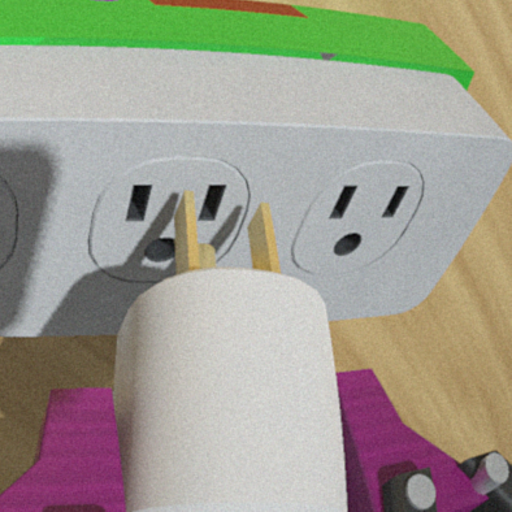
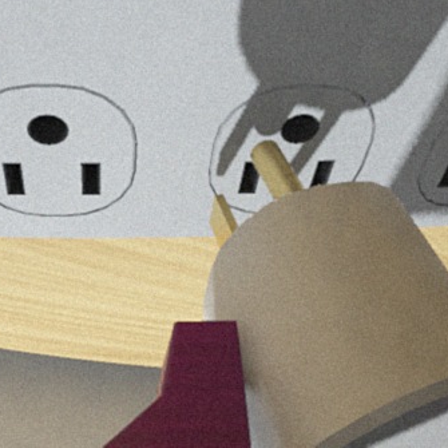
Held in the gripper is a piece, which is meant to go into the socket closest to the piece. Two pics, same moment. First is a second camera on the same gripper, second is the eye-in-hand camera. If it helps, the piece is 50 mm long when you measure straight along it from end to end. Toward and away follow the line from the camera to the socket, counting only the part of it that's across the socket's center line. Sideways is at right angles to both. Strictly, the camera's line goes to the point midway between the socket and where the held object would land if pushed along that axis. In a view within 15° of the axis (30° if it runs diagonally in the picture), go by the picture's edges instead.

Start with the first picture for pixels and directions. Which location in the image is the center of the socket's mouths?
(169, 226)
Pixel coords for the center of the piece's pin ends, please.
(211, 228)
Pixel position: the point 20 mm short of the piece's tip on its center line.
(219, 335)
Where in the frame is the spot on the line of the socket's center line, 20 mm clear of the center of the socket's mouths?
(197, 323)
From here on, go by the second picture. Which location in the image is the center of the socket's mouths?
(292, 155)
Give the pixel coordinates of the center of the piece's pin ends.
(256, 179)
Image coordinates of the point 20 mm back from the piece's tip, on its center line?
(305, 271)
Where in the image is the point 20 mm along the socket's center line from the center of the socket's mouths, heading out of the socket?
(320, 255)
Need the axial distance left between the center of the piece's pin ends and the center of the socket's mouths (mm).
2.9
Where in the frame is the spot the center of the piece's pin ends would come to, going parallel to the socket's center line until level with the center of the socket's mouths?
(253, 165)
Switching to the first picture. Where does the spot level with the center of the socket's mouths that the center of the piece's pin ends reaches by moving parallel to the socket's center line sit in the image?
(207, 216)
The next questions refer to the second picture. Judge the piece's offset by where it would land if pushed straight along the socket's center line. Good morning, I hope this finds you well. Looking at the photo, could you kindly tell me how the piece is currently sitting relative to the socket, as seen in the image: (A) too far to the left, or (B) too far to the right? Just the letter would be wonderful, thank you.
A
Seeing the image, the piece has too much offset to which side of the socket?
The left
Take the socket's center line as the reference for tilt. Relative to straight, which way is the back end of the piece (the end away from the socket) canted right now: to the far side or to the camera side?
Camera side
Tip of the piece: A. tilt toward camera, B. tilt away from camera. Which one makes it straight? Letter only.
A
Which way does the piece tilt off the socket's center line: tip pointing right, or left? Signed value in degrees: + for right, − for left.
-11
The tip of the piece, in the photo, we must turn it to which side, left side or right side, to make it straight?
right
